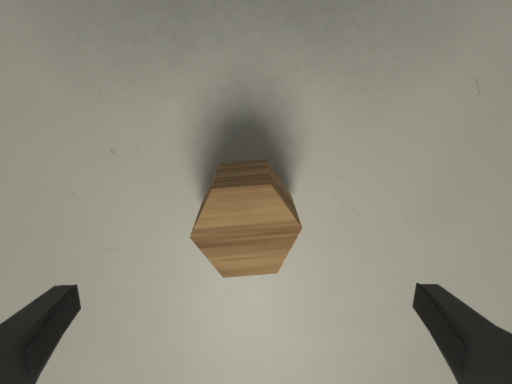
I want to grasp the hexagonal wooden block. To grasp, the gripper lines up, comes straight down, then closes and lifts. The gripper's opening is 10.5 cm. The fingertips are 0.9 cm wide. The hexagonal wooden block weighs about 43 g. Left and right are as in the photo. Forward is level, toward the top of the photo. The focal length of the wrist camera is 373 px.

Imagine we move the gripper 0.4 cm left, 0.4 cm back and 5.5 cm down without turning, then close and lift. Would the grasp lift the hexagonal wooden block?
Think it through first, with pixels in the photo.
Open fingertips: (123, 232) and (353, 232)
Their height above the table: 3.9 cm
Way in: clear.
The fingers overlap it by 0.5 cm from their tips.
Width at the pads: 4.9 cm
Once gripped, the pads press on it head-on.
Weight: about 43 g
Center of mass: (246, 214), 0.2 cm horizontally from the middle of where it's gripped
The pads can hold that.
Answer: Yes.

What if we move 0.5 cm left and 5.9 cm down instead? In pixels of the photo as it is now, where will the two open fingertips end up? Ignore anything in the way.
(124, 220) and (350, 220)

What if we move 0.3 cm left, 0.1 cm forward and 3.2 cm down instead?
(106, 245) and (373, 245)
